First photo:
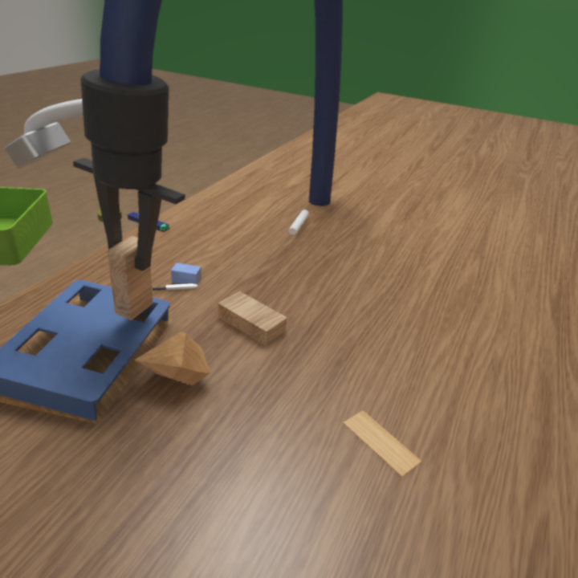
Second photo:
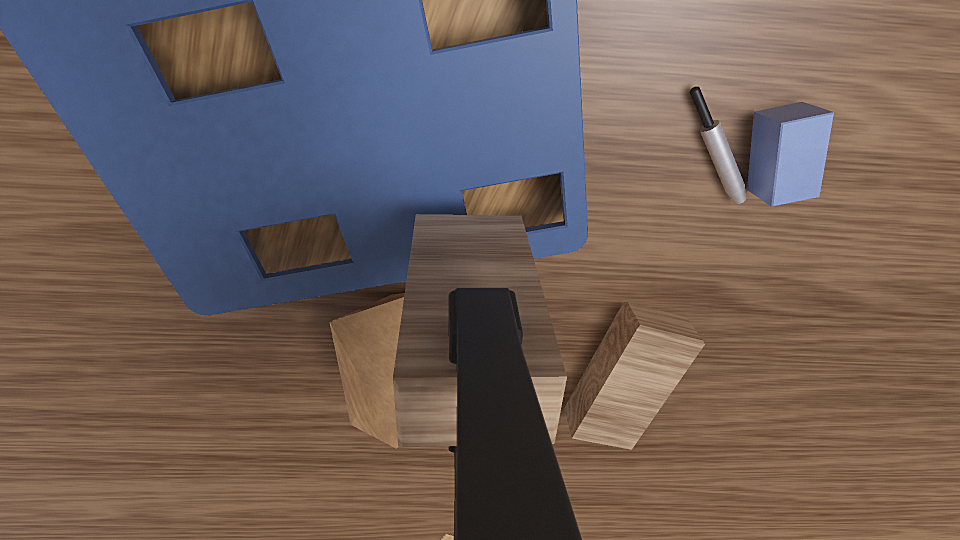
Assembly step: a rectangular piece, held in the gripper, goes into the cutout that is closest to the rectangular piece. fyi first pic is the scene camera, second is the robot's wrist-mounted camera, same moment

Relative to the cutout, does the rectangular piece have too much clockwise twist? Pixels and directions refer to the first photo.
Yes.
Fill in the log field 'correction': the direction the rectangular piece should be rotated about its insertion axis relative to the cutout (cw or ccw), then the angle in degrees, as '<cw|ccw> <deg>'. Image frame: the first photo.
ccw 12
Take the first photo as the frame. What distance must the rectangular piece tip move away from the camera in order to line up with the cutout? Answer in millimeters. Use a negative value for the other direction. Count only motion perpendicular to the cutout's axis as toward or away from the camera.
18
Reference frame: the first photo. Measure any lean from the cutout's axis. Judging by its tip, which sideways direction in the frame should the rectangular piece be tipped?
Left
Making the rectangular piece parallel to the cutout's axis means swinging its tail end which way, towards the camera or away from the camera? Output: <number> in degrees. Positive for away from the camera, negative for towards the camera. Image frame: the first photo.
-1
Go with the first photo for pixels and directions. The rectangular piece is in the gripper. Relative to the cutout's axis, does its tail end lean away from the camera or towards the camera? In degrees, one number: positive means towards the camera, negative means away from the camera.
-1
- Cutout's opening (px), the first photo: [141, 310]
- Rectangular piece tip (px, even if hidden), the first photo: [134, 309]
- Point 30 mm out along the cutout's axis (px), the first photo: [141, 289]
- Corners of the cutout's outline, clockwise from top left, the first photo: [140, 298], [158, 303], [143, 321], [124, 317]
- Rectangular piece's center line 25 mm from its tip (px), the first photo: [132, 290]
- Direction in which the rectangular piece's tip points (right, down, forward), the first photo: [-0.10, 0.83, 0.55]
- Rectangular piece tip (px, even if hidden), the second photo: [468, 240]
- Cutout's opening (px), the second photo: [515, 209]
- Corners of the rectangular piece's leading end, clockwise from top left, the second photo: [419, 215], [517, 217], [513, 264], [420, 263]
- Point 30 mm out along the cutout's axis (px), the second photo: [525, 250]
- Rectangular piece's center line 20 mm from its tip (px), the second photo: [469, 269]
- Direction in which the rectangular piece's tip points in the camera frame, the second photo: [-0.05, -0.53, 0.84]
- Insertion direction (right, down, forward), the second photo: [-0.06, -0.56, 0.82]
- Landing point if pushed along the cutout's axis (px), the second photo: [466, 221]
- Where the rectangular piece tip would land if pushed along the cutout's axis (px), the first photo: [135, 319]
